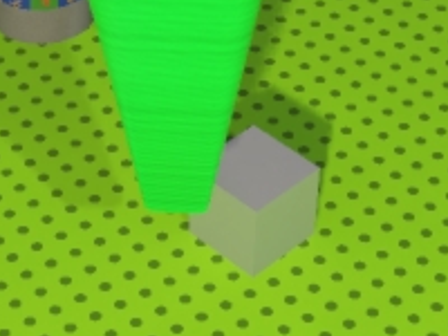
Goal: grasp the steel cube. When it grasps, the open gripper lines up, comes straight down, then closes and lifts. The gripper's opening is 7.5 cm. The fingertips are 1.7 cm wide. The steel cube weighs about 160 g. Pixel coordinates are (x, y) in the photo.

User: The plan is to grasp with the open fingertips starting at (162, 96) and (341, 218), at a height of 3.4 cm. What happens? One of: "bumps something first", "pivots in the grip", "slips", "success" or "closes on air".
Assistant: closes on air
